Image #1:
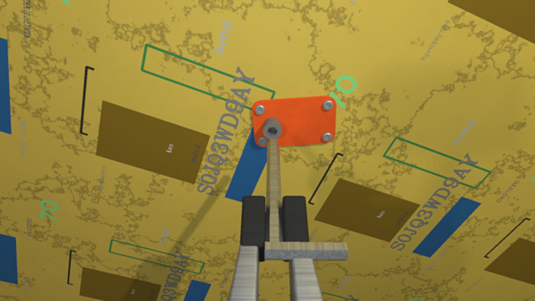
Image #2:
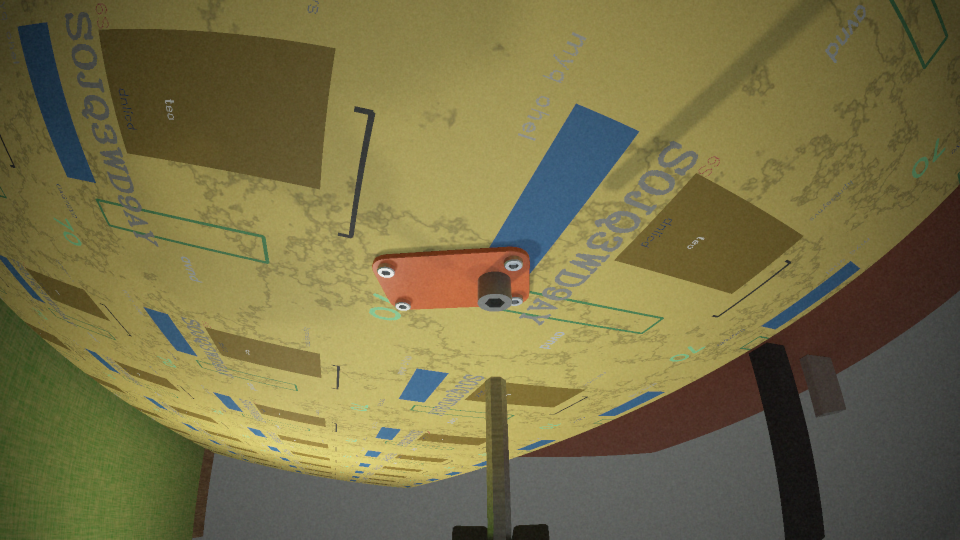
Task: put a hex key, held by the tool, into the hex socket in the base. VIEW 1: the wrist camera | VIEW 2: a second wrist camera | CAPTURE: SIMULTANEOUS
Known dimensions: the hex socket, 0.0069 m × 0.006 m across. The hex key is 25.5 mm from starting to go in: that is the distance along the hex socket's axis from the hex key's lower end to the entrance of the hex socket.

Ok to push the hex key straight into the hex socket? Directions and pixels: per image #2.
No. Tilt the hex key's back end 3° away from the viewer, pivoting on its tip. Roll it 4° anticlockwise, as seen from its back end. Move the hex key 6 mm toward the viewer. Then push it straight in.

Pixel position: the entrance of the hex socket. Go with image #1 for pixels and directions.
[272, 131]

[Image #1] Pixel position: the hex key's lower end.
[273, 143]

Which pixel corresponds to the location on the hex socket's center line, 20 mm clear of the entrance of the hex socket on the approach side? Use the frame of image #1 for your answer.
[272, 147]

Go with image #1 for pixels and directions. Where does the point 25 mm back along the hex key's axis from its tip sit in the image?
[273, 170]

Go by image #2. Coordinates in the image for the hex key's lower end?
[495, 379]

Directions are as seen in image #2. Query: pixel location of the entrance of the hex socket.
[494, 303]

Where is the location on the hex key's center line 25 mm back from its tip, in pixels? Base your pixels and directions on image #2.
[497, 455]

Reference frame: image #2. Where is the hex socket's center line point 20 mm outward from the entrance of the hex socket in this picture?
[495, 357]

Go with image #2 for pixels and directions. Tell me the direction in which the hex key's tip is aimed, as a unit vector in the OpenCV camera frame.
[-0.01, -0.78, 0.63]

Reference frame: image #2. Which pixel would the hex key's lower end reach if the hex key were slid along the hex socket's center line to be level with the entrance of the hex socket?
[494, 311]

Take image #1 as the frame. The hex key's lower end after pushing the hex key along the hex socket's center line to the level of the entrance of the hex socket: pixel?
[272, 123]

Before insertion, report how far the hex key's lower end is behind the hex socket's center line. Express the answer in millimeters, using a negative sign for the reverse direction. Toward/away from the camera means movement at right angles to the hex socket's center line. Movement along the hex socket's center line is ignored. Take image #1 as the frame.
-6
